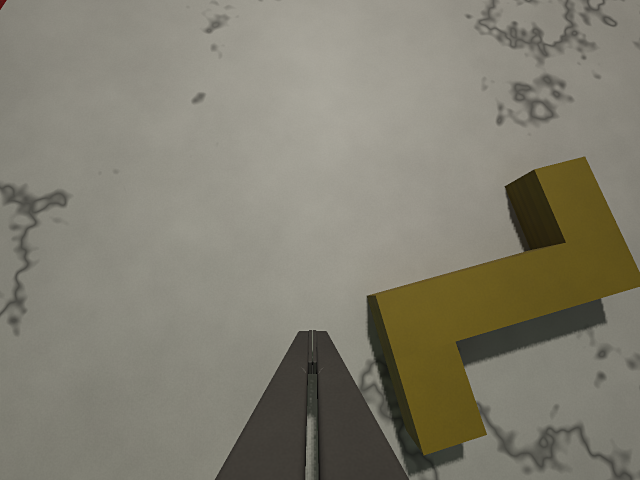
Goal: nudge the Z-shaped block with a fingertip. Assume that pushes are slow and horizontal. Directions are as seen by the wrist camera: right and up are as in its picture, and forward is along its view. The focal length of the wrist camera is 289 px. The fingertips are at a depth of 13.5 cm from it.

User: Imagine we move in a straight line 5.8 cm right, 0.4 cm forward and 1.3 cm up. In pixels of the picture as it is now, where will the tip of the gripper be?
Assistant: (433, 306)

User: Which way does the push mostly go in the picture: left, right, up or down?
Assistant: right

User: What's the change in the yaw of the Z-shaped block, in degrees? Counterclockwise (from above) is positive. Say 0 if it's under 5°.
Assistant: 0

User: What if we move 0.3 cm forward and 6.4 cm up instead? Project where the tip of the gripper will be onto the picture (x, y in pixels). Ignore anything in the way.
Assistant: (312, 199)

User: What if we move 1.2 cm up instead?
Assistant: (312, 309)

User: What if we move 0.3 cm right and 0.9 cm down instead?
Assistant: (318, 354)

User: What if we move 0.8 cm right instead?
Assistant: (329, 335)
